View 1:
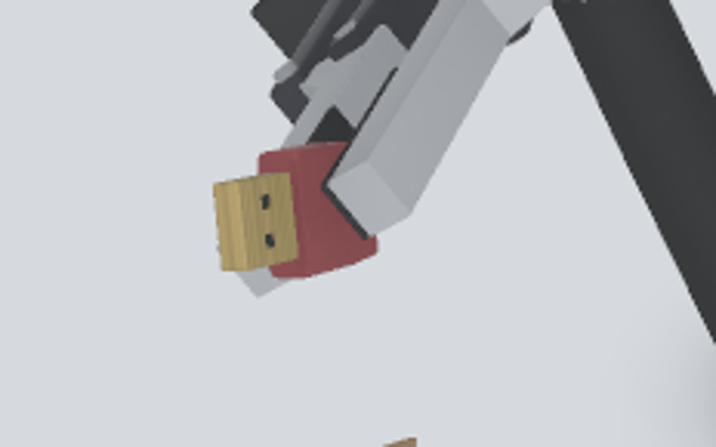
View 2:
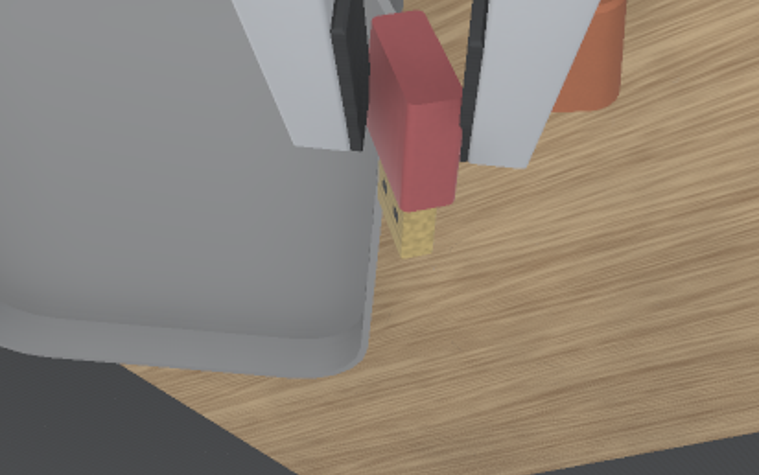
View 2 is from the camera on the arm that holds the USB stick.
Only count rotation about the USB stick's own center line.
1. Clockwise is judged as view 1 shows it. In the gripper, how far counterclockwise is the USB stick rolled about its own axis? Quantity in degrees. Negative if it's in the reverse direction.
-23
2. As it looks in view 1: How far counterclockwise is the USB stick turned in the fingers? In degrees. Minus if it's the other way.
-23
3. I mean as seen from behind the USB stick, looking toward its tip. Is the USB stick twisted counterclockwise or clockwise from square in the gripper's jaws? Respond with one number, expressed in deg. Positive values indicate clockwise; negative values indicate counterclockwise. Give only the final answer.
-23
